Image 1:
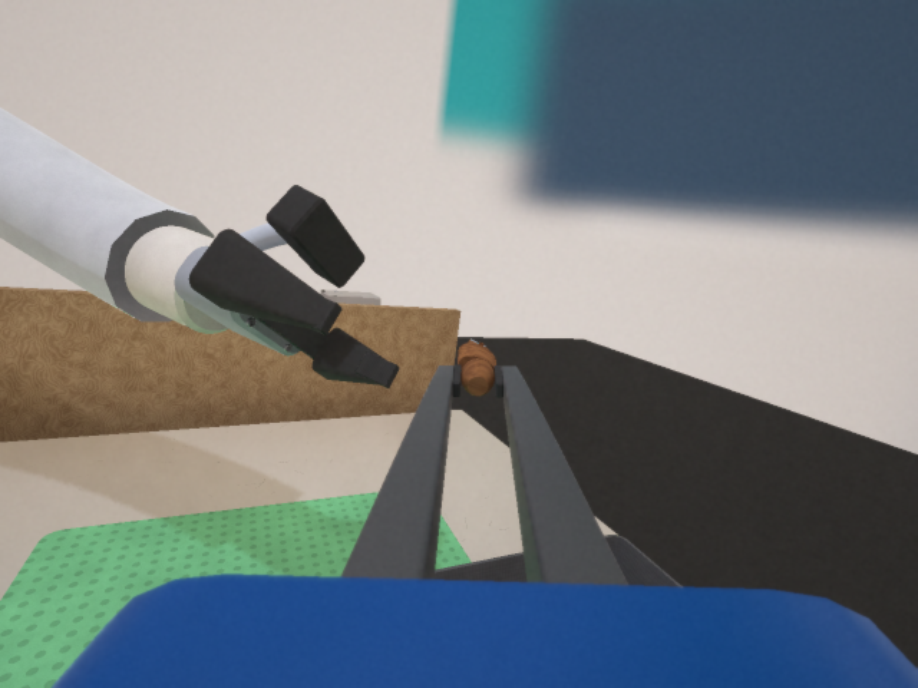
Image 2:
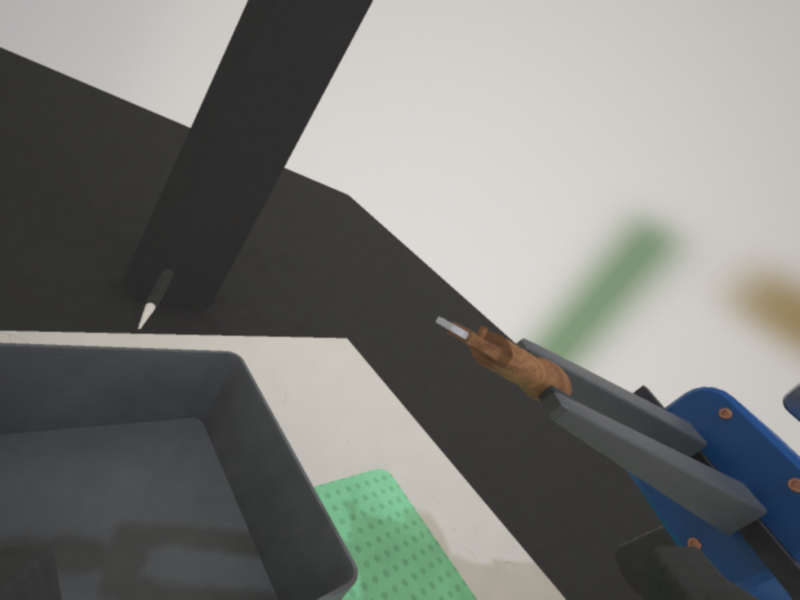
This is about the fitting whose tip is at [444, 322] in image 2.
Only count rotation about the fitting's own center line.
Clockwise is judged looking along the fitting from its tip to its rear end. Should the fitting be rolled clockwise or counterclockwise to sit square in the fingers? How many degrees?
clockwise, 25°
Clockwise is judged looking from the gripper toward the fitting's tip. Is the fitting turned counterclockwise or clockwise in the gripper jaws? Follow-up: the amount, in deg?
clockwise, 25°
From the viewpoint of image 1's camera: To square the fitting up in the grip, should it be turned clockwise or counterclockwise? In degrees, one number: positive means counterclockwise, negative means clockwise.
25
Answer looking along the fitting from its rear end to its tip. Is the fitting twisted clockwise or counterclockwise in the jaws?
clockwise
